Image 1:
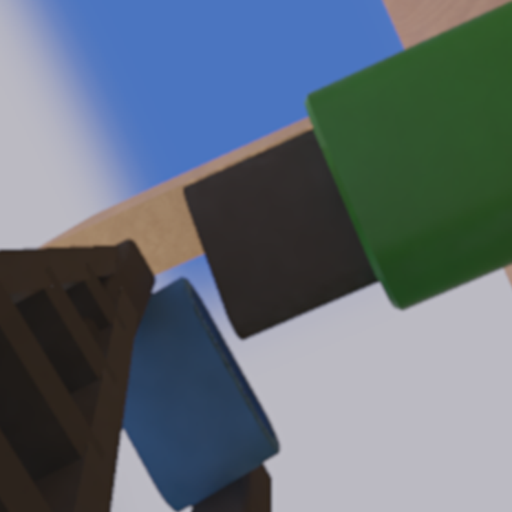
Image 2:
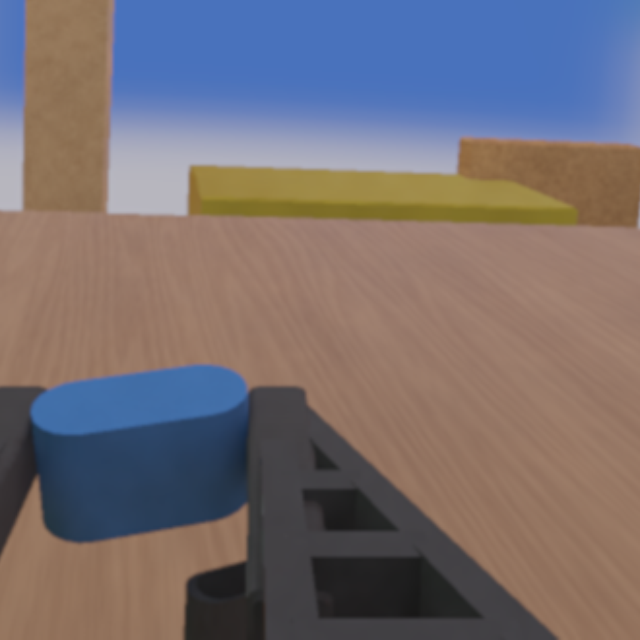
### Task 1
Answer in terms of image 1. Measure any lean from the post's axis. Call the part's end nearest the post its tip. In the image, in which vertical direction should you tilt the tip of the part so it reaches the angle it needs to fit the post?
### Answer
Down

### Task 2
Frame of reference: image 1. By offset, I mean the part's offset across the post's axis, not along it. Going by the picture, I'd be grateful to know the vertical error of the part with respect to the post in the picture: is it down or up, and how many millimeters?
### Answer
Down, 9.9 mm

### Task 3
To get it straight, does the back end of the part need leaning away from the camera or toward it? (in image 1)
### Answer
Away from the camera

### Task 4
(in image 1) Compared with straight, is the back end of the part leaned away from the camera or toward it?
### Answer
Toward the camera

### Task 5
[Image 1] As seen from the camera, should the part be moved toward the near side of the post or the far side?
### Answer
near

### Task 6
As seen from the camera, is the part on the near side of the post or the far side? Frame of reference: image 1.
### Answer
far
